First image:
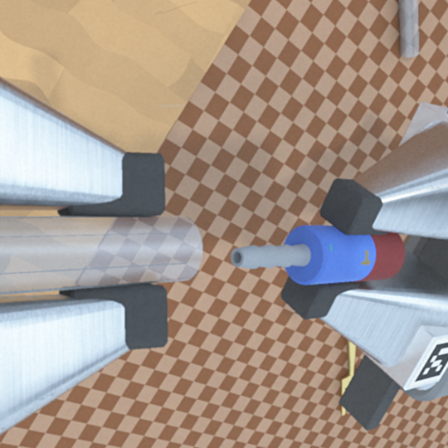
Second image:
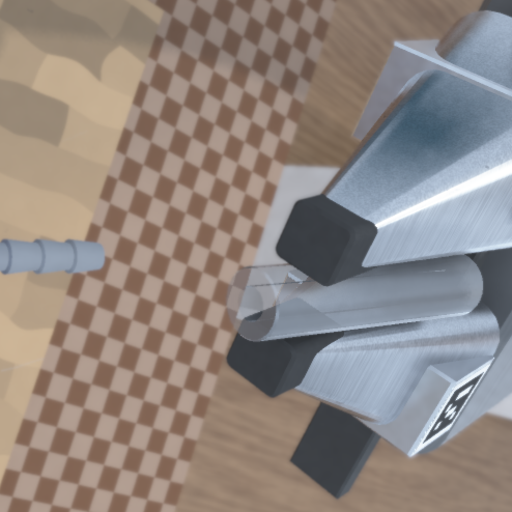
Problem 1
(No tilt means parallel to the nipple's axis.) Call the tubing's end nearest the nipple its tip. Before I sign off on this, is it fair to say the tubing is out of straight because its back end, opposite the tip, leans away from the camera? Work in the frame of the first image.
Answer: Yes
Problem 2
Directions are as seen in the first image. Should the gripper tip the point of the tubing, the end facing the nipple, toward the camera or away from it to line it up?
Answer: Away from it
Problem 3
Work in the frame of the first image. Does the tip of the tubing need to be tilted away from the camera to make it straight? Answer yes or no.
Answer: yes
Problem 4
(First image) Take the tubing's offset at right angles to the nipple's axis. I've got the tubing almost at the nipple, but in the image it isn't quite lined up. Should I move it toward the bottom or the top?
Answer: bottom
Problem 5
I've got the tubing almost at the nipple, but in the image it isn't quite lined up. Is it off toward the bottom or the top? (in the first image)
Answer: top
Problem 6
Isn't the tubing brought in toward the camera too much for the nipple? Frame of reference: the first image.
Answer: Yes
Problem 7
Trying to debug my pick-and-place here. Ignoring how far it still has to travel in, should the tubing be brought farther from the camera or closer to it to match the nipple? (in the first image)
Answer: Farther
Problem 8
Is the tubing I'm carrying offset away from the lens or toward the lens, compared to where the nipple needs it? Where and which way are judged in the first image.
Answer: It's offset toward the lens.
